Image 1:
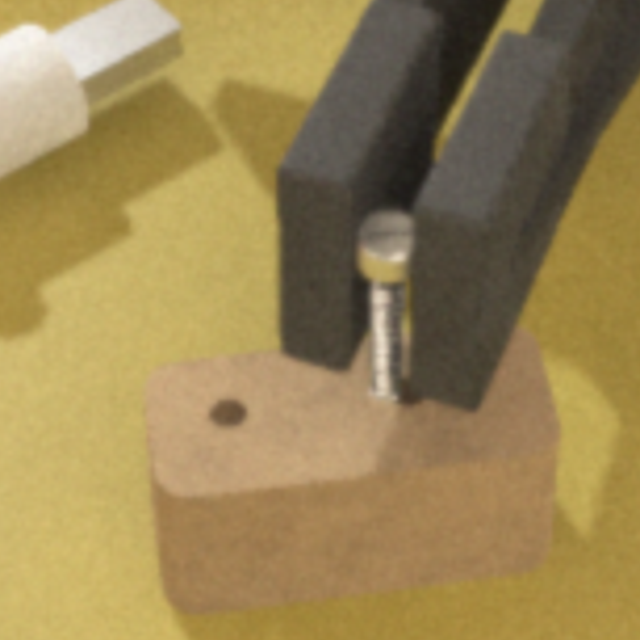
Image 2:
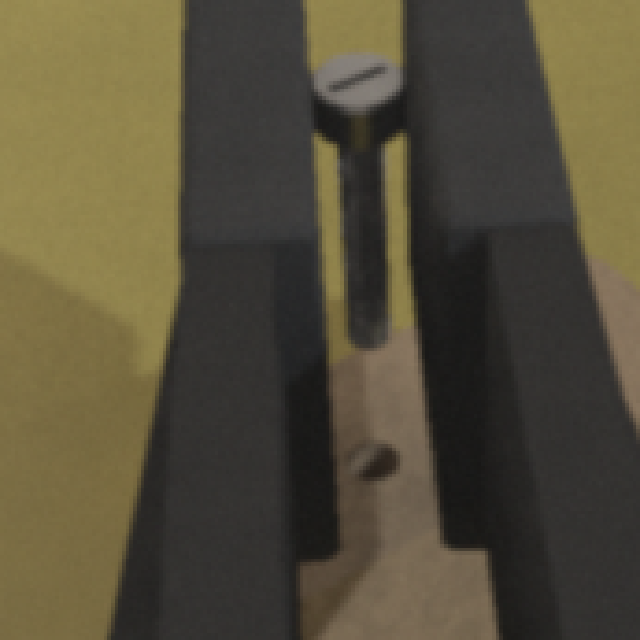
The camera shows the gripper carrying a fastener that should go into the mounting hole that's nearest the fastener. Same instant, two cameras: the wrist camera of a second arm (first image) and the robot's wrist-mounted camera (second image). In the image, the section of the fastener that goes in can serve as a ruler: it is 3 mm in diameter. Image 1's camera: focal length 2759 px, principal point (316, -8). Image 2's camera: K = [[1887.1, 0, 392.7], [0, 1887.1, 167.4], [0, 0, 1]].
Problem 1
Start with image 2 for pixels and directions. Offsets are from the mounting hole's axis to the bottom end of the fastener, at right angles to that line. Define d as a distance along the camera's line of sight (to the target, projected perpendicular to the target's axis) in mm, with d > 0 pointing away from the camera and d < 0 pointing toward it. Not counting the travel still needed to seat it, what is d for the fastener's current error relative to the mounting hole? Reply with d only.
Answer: 5.2
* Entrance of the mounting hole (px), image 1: (407, 391)
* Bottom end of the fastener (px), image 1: (386, 389)
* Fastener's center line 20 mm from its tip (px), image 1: (389, 237)
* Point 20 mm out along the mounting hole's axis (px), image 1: (411, 243)
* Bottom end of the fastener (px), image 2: (369, 336)
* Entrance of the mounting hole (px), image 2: (373, 461)
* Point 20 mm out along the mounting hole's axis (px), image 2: (362, 223)
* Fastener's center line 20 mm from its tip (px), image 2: (358, 84)
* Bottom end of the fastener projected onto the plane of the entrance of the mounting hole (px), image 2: (372, 401)
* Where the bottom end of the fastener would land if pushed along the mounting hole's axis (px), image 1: (385, 432)
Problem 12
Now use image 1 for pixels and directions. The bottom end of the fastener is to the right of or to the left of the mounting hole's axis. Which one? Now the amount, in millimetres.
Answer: Left, 2.0 mm
